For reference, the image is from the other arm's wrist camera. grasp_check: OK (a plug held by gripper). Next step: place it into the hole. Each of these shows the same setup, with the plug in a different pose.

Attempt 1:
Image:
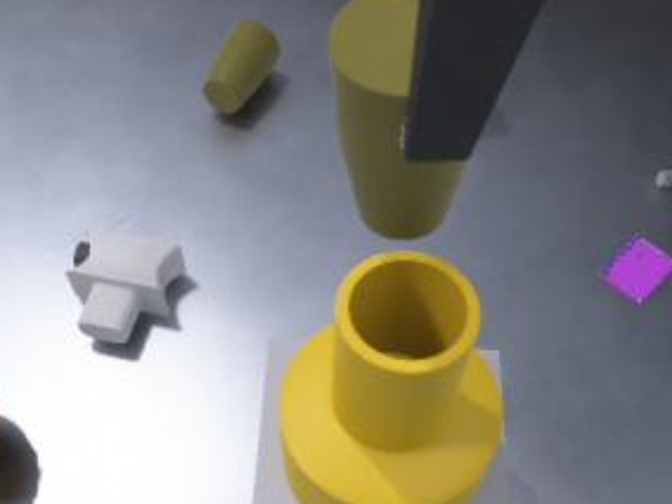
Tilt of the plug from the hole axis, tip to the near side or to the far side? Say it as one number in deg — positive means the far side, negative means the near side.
+2

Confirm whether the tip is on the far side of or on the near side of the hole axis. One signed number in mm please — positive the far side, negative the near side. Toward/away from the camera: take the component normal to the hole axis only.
+17

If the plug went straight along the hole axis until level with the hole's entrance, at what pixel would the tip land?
[396, 249]

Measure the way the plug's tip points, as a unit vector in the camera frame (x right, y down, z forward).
[0.05, 0.47, 0.88]

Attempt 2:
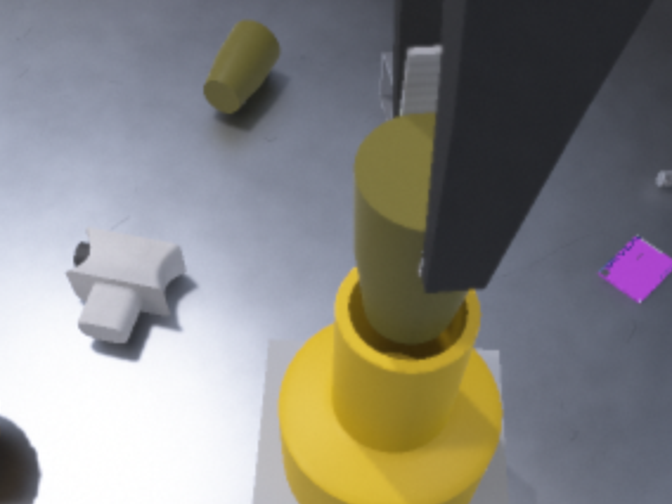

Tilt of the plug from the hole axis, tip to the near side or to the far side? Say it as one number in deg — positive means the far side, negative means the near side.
0

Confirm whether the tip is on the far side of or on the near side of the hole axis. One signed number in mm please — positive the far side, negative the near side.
0

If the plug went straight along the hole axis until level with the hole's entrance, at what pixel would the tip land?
[408, 308]

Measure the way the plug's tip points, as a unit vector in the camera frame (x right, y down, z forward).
[-0.01, 0.49, 0.87]

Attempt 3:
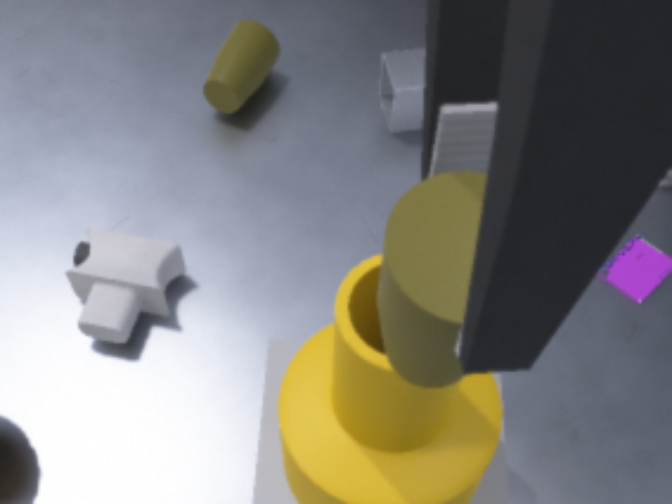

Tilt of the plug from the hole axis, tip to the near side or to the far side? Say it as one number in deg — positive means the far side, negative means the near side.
+9

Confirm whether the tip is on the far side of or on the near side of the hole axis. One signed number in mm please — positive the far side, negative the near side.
-11

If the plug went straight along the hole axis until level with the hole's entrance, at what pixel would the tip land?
[428, 353]

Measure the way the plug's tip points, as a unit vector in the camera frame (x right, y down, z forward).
[-0.03, 0.35, 0.94]

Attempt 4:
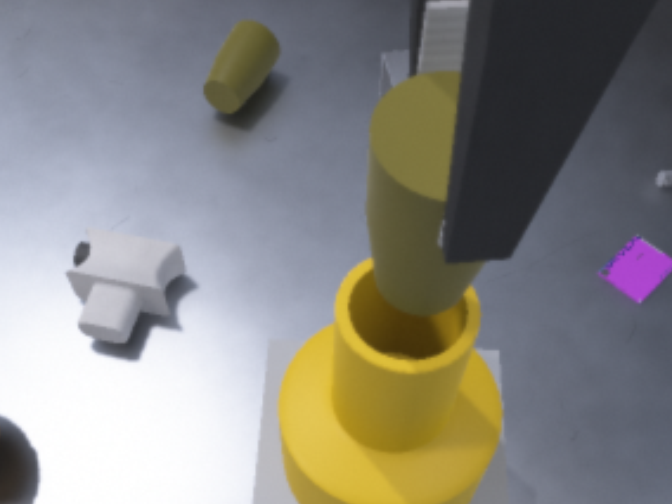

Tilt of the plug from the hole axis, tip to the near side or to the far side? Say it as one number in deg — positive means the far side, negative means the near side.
+3

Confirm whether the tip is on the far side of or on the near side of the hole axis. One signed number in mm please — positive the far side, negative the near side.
+2

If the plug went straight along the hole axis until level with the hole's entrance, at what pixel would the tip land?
[415, 302]

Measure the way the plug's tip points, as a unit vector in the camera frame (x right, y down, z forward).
[-0.02, 0.44, 0.90]

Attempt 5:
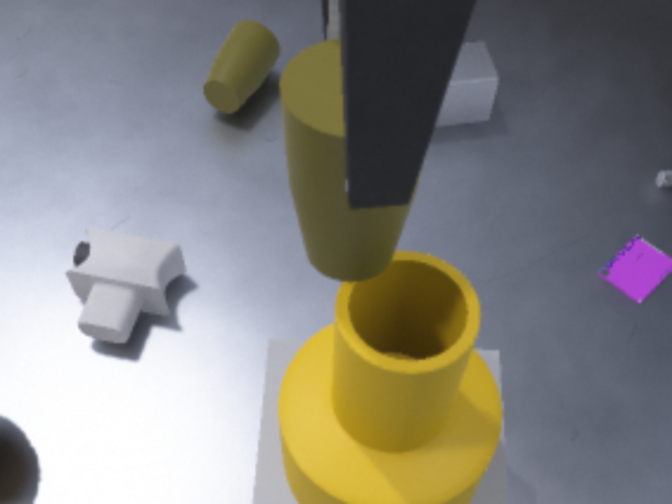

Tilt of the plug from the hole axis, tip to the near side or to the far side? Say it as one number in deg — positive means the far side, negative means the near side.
-4

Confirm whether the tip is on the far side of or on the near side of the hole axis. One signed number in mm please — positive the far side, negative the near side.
+10

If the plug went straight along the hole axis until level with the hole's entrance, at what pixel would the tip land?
[348, 265]

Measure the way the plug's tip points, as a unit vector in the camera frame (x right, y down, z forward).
[-0.01, 0.55, 0.84]
